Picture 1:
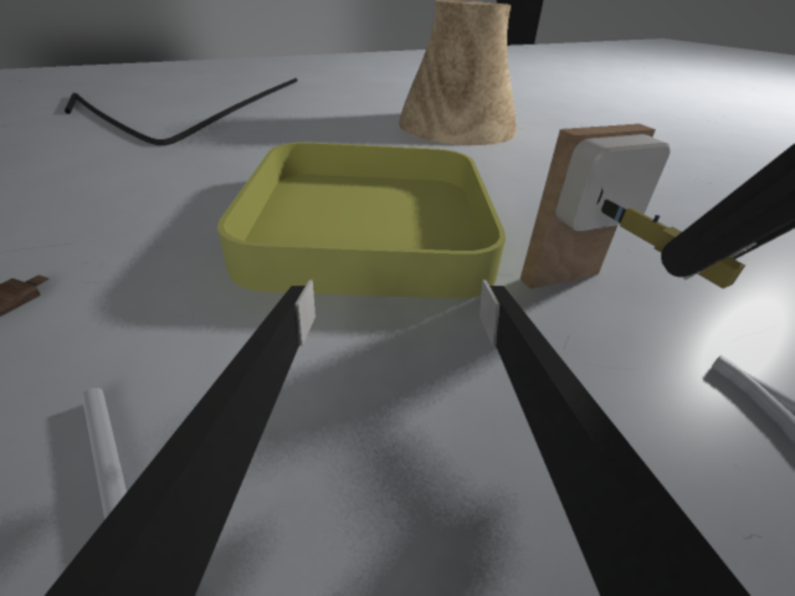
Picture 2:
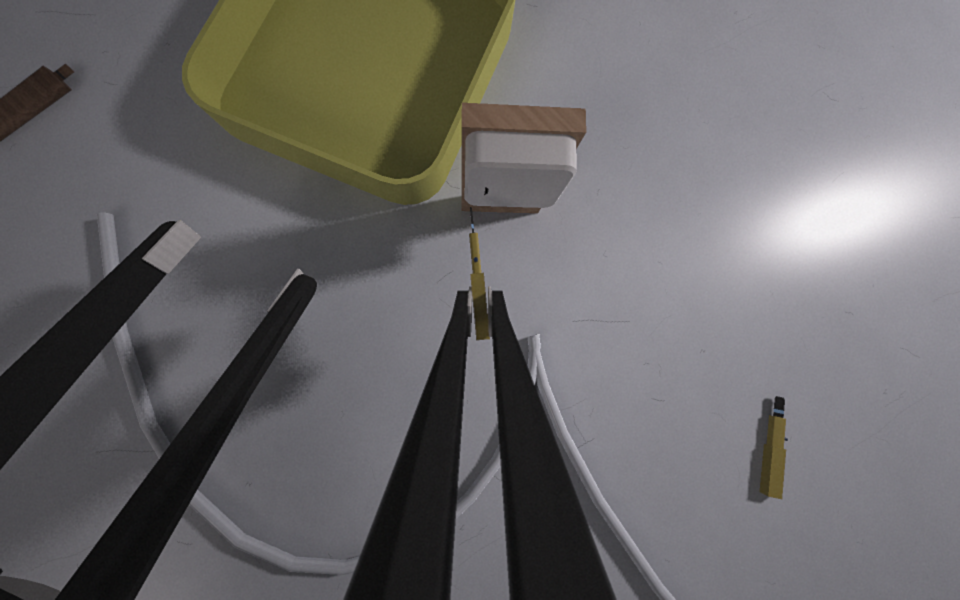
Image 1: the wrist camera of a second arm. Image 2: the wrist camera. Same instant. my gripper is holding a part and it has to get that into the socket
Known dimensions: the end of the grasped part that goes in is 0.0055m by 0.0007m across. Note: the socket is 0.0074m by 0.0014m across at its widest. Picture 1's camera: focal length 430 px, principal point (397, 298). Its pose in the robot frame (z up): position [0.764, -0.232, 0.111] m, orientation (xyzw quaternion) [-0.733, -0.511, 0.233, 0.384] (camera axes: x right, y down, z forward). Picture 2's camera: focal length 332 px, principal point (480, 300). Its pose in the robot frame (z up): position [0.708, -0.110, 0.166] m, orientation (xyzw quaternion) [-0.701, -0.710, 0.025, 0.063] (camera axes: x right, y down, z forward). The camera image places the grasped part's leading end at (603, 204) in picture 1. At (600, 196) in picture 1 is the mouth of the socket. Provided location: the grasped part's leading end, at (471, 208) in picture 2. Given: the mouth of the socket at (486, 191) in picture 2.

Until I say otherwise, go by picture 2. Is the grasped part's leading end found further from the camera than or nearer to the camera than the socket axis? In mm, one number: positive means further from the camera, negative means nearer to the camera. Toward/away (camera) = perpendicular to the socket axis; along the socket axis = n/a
-1.0
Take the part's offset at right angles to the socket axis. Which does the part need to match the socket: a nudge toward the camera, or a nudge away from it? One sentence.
It needs a nudge away from the camera.
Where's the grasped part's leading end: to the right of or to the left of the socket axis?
left
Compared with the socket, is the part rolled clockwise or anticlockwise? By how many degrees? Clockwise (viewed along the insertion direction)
3° anticlockwise
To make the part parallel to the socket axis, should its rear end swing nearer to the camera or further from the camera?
nearer
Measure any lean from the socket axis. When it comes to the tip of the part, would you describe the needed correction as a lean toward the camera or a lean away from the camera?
Away
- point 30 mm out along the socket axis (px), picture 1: (666, 233)
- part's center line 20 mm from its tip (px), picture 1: (650, 231)
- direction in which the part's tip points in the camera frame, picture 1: [-0.46, -0.58, 0.67]
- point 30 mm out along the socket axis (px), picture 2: (485, 270)
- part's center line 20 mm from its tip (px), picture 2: (475, 262)
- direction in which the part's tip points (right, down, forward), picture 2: [-0.09, -0.99, 0.08]
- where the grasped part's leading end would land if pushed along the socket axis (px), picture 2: (471, 189)
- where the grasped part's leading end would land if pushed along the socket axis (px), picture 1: (589, 196)
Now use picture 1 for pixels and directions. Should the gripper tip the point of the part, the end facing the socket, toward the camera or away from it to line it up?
Away from it
